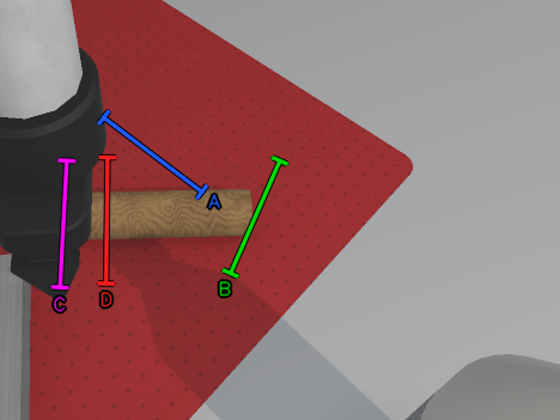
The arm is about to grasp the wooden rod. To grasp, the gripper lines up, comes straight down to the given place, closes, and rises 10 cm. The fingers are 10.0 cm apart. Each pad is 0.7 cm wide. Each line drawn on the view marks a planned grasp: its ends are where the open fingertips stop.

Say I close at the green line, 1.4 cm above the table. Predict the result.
A finger catches its edge, and pushes it aside.
